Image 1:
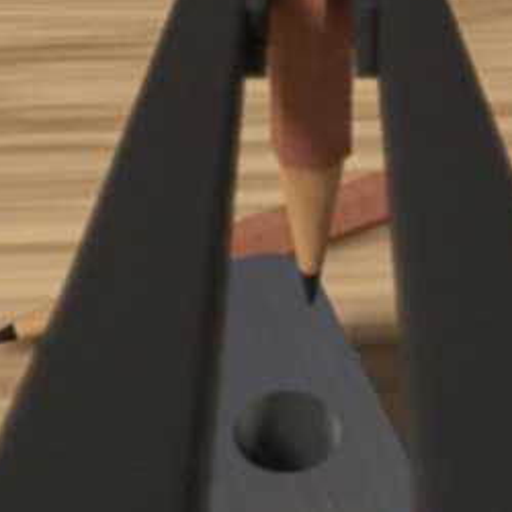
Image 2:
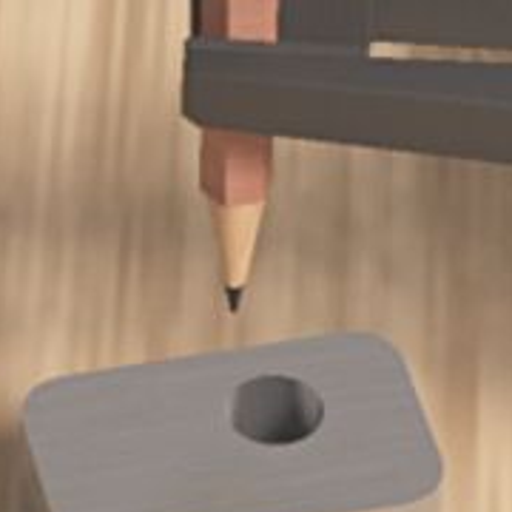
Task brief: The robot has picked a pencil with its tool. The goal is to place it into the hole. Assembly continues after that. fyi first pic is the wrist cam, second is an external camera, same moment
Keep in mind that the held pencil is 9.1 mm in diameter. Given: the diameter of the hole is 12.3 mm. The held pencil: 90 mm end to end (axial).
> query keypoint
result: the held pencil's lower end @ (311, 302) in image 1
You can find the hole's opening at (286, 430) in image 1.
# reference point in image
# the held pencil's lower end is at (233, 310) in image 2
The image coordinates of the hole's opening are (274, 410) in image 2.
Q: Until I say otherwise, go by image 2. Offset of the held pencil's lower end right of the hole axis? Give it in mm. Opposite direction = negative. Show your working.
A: Lower end at (233, 310), hole at (274, 410)
Gap along the axis ≈ 13.7 mm
Pushed straight in, it lands at (230, 389)
Its miss has a component of 45.1 px left
Scale that way ≈ 8.02 px/mm
Offset = 45.1 / 8.02 = 5.6 mm
Answer: -5.6
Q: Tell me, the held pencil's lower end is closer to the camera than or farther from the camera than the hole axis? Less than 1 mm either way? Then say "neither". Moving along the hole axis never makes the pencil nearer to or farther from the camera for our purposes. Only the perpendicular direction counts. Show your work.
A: Image 2: lower end at (233, 310), hole at (274, 410)
Image 1: lower end at (311, 302), hole at (286, 430)
Let g be the gap along the axis, d the offset away from image 2's camera, and s the offset to the right in image 2
s ≈ -5.6 mm
In image 2 it looks 11.9 mm out along the axis: 0.7 g + 0.71 d = 11.9
In image 1 it looks 3.3 mm across the axis (right is positive): 1.0 d - 0.01 s = 3.3
Solving: g = 13.7 mm, d = 3.2 mm
Answer: Farther
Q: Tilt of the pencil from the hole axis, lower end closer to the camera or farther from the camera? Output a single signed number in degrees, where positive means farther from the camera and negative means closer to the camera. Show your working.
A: If it were straight, the pencil would be seen about 46° from end-on
It's seen about 47° from end-on
Its rear end leans 47 - 46 = 1° farther from the camera, so its lower end points closer to the camera
Answer: -1
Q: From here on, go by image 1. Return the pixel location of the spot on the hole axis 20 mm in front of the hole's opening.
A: (282, 293)
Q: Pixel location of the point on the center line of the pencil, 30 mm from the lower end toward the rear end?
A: (311, 78)
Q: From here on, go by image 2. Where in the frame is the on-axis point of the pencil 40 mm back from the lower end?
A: (238, 63)
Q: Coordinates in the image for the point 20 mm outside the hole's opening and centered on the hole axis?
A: (280, 294)
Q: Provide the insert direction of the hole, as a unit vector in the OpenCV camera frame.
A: [-0.04, 0.67, 0.74]
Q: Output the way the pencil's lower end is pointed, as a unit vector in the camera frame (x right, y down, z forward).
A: [-0.03, 0.68, 0.73]
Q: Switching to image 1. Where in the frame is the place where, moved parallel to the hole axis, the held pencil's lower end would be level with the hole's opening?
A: (312, 393)
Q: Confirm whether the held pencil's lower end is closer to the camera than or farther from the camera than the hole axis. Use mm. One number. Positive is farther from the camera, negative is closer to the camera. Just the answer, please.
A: 5.6
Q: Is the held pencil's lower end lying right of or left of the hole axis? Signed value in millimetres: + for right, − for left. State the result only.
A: 3.2
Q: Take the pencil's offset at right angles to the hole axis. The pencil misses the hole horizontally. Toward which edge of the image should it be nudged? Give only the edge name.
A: left
